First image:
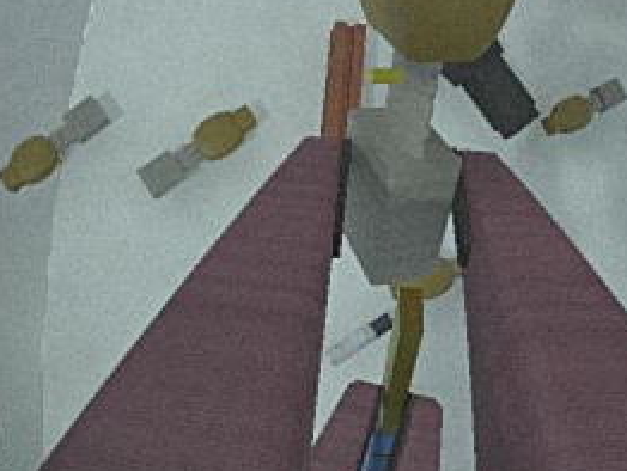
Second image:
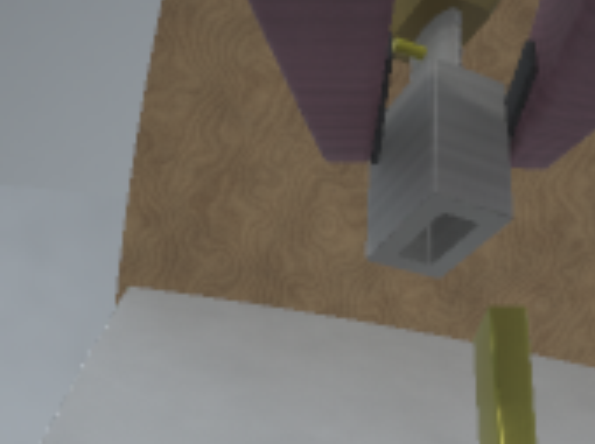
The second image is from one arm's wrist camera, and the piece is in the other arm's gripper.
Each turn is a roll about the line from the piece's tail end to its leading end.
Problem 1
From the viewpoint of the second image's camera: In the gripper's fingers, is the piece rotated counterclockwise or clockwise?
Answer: Clockwise
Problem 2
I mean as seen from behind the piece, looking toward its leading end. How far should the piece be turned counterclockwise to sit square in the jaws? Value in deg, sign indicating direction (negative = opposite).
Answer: -22.4
